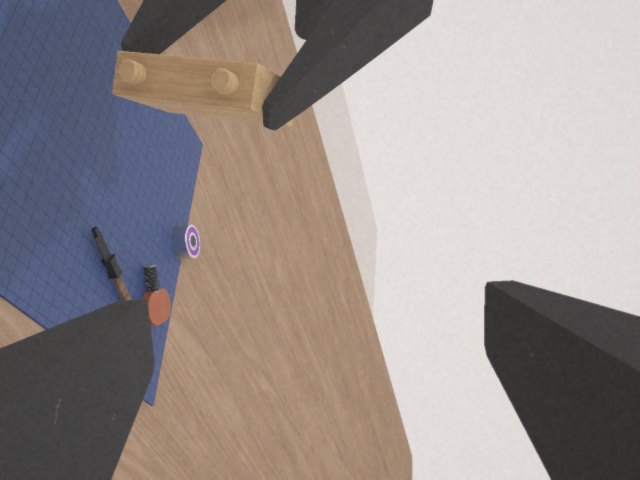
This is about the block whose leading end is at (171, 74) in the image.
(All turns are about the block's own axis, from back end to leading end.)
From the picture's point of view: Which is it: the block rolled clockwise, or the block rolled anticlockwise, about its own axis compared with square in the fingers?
Anticlockwise
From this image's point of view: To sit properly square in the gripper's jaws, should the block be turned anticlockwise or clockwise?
Clockwise
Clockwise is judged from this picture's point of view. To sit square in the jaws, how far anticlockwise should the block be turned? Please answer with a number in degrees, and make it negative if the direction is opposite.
-15
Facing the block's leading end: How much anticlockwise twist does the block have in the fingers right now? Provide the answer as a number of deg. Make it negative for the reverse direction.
+15
